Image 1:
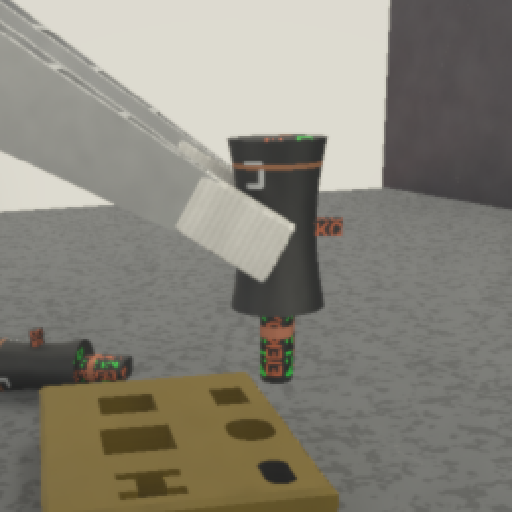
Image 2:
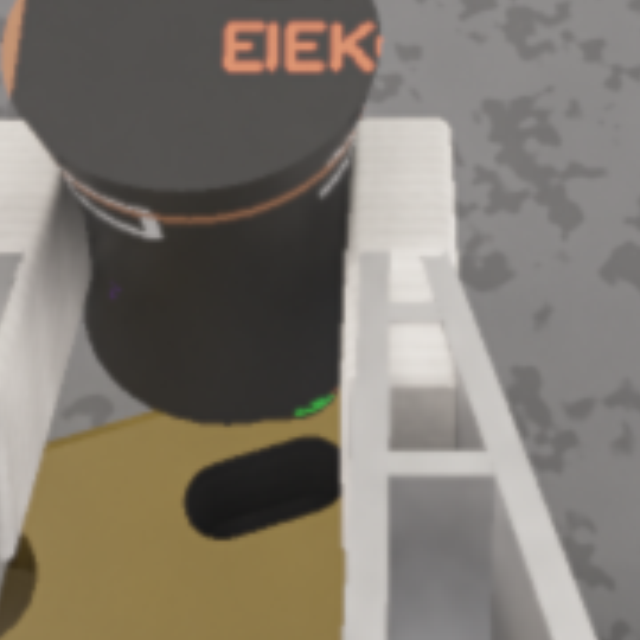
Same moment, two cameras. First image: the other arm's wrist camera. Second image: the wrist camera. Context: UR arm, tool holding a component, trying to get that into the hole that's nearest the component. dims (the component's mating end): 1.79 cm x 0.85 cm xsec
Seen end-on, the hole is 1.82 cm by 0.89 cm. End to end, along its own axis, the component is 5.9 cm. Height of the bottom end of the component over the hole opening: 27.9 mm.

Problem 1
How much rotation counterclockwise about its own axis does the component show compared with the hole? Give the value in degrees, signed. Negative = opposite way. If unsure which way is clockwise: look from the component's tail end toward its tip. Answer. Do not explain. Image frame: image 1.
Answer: -17
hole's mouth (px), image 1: (277, 471)
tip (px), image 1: (277, 374)
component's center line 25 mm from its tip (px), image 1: (277, 279)
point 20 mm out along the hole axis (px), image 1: (277, 402)
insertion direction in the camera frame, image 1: [0.02, 0.92, 0.39]
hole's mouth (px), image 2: (266, 487)
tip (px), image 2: (248, 380)
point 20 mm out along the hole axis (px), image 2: (254, 414)
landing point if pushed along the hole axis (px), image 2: (266, 485)
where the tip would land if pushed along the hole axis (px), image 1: (277, 471)
